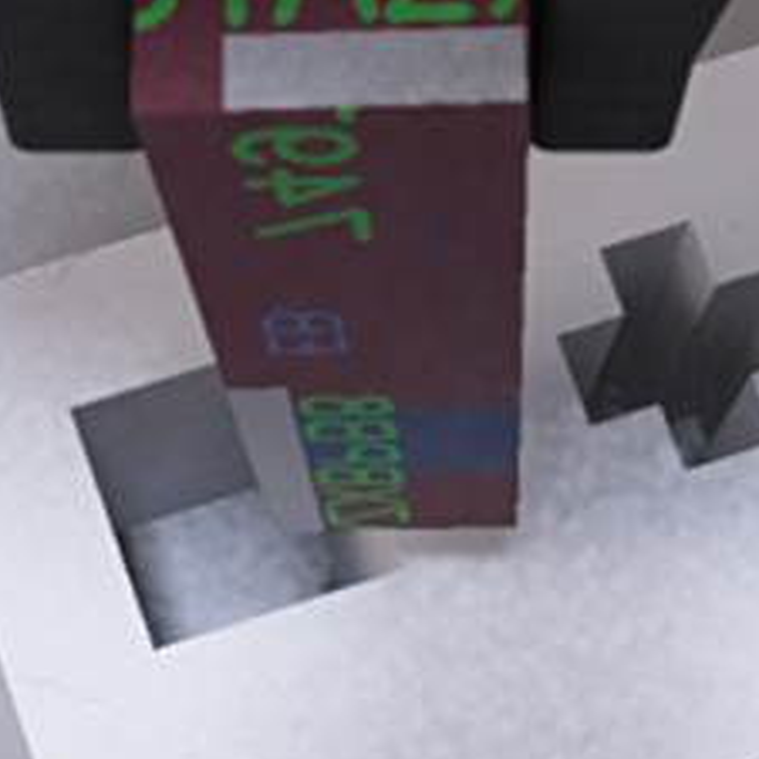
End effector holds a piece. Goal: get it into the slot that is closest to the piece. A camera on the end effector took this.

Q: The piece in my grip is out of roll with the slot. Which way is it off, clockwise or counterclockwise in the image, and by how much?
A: Clockwise, by 19°.
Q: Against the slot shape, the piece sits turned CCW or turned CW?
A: CW
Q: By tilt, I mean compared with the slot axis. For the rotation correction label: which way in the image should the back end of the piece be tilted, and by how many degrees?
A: Right, 6°
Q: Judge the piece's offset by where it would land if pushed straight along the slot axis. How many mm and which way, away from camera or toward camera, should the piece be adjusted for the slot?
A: 3.1 mm toward the camera.
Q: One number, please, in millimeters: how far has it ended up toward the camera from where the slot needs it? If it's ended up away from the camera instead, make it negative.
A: -3.1 mm
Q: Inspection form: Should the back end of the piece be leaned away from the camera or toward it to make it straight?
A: The back end should be leaned 3° away from the camera.
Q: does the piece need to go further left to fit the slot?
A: yes
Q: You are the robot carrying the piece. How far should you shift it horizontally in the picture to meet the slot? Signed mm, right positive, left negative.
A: -11.2 mm
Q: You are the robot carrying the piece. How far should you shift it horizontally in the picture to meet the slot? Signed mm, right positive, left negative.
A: -11.2 mm
